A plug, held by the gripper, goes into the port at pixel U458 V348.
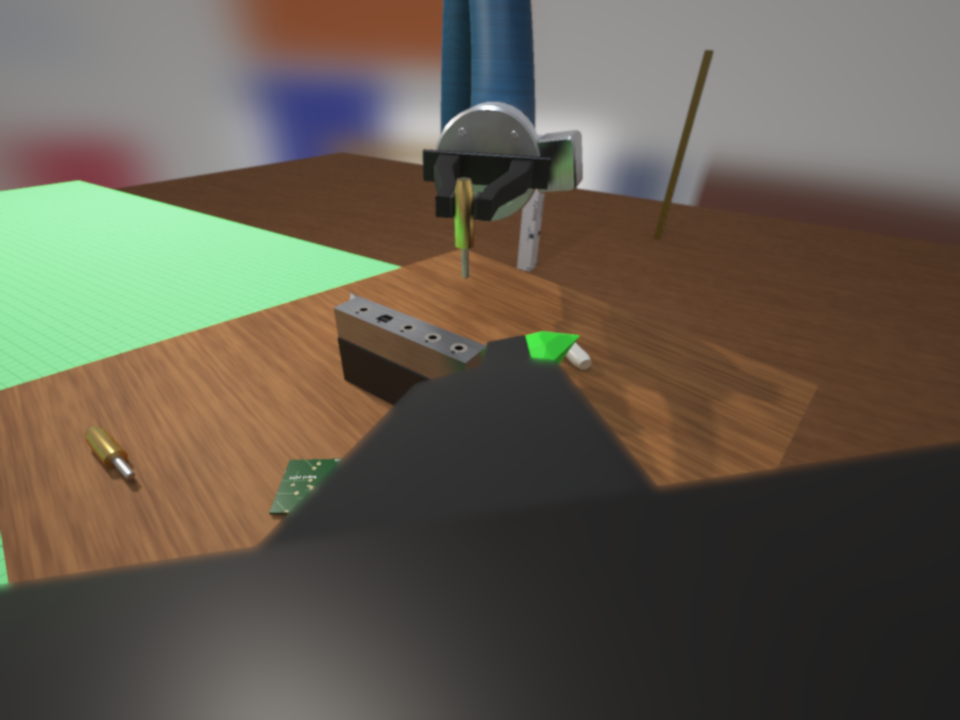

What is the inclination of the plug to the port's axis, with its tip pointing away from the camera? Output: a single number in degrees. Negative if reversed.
2
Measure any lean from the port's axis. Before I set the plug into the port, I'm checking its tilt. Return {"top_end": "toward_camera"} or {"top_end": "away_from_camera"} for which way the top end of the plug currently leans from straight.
{"top_end": "toward_camera"}
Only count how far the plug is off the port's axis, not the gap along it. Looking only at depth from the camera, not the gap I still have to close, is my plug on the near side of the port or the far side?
It's on the far side.
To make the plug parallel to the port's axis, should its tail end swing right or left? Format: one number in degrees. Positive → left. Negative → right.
-2
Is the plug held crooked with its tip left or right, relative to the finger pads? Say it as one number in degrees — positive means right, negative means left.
2
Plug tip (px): (465, 277)
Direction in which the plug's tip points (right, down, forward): [0.00, 0.81, 0.59]
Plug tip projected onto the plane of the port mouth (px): (464, 325)
